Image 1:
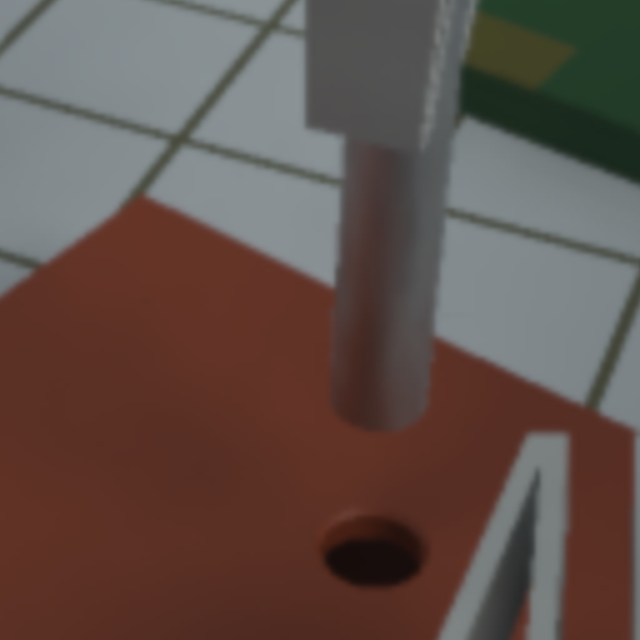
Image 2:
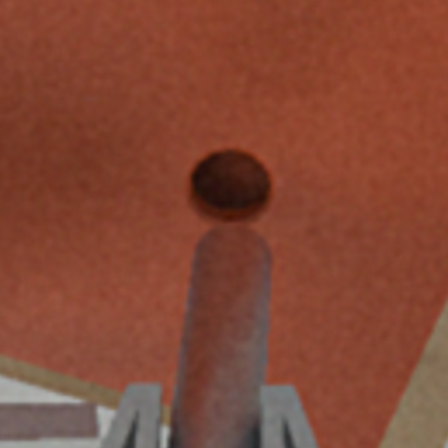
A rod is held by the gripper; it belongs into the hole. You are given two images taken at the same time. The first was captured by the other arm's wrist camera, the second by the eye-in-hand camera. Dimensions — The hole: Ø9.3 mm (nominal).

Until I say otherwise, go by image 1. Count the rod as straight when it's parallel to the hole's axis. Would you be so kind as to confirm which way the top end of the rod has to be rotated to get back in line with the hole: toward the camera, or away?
Away

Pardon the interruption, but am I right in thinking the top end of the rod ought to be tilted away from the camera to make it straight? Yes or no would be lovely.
Yes

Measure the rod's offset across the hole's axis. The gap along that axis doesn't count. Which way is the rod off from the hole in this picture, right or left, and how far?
Left, 0.7 mm
